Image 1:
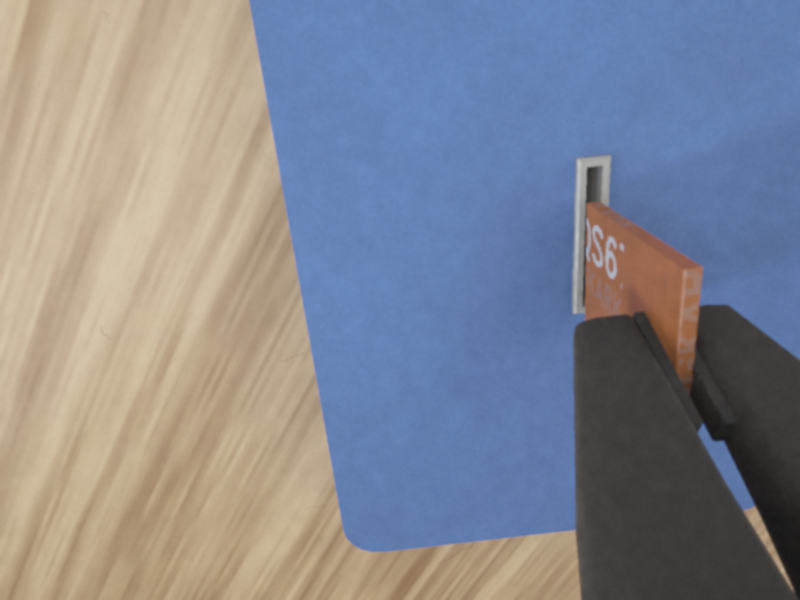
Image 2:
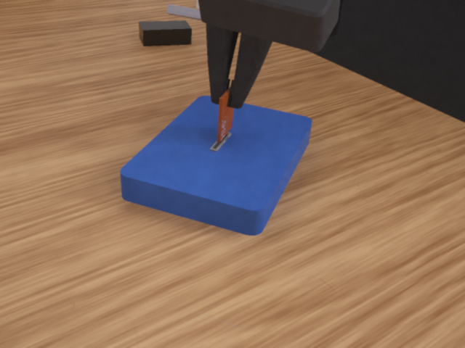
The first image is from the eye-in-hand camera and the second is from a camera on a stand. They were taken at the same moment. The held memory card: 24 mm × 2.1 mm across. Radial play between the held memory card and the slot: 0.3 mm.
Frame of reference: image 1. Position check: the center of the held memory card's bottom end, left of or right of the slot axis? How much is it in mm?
0 mm
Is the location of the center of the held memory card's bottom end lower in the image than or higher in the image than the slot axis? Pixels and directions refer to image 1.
Lower
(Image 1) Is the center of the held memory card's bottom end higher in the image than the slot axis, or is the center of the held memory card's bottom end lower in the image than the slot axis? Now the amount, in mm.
5 mm lower
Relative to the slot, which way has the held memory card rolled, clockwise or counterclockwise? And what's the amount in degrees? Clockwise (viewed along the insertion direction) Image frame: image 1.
0.6° counterclockwise
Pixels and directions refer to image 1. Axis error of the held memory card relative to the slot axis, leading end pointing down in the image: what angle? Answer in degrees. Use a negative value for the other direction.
1.0
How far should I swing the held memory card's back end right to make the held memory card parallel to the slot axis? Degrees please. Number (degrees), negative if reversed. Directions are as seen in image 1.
0.8
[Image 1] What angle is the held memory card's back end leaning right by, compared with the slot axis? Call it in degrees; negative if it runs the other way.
-0.8
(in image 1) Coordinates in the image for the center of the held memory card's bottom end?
(591, 272)
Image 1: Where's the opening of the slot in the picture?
(592, 239)
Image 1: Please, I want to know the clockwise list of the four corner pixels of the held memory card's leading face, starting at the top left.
(586, 202), (599, 201), (596, 336), (584, 337)
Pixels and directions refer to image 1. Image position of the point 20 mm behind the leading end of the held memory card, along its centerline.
(642, 322)
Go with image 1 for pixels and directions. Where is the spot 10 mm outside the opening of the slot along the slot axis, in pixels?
(615, 259)
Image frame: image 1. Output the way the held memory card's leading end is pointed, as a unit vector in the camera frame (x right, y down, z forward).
[-0.04, -0.38, 0.92]
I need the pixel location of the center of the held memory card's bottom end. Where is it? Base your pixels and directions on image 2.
(224, 134)
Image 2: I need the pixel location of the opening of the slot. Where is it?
(220, 140)
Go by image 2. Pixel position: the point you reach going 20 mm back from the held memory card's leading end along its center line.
(226, 108)
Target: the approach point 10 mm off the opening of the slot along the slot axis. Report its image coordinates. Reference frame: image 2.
(221, 127)
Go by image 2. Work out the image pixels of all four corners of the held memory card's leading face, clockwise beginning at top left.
(229, 126), (232, 127), (219, 142), (216, 142)
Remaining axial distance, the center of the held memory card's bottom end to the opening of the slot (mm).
2 mm
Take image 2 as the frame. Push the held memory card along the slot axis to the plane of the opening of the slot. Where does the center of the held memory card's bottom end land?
(224, 137)
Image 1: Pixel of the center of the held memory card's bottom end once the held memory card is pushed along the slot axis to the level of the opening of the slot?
(586, 267)
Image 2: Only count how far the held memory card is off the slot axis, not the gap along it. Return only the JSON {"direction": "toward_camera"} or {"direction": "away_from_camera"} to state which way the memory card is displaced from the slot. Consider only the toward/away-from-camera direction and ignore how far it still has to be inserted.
{"direction": "away_from_camera"}
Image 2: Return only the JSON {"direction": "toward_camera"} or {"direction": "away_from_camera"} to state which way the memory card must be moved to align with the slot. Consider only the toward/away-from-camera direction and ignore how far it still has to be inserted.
{"direction": "toward_camera"}
